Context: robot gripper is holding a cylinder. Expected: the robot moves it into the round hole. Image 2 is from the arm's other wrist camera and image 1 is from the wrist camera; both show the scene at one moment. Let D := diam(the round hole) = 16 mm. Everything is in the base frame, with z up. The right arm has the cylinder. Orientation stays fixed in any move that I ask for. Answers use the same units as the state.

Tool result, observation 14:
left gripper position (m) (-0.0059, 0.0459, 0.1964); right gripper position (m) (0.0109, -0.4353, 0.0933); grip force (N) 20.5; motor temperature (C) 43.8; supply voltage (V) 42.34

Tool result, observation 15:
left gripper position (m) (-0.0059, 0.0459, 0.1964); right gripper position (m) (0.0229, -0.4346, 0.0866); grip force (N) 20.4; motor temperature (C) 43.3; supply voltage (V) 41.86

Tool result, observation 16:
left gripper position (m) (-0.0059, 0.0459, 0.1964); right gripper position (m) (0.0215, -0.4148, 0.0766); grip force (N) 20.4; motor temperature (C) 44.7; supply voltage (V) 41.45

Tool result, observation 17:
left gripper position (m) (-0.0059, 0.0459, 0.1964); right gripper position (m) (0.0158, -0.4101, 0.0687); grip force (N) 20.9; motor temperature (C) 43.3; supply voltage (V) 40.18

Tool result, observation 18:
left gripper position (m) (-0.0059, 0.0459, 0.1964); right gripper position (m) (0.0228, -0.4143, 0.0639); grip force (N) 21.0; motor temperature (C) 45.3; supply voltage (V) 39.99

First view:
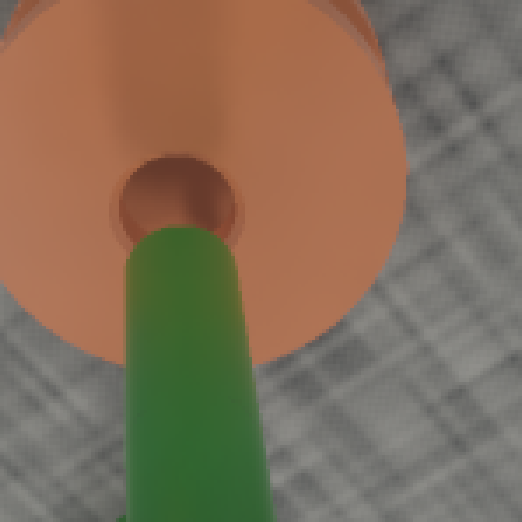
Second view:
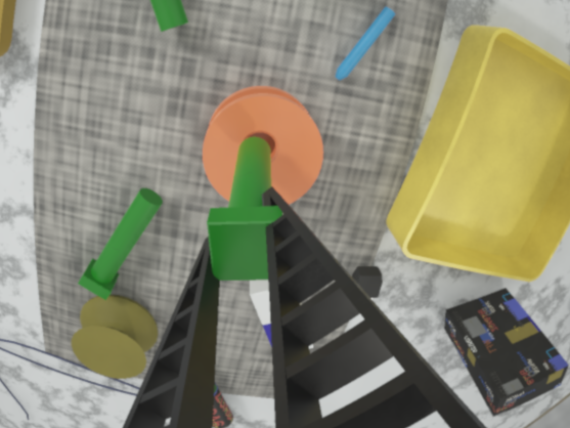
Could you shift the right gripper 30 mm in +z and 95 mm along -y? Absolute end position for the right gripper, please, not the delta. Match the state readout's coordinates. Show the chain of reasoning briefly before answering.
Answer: Now at (0.0228, -0.4143, 0.0639)
Move by (0.0000, -0.0950, 0.0300)
x: 0.0228 + 0.0000 = 0.0228
y: -0.4143 - 0.0950 = -0.5093
z: 0.0639 + 0.0300 = 0.0939
Answer: (0.0228, -0.5093, 0.0939)
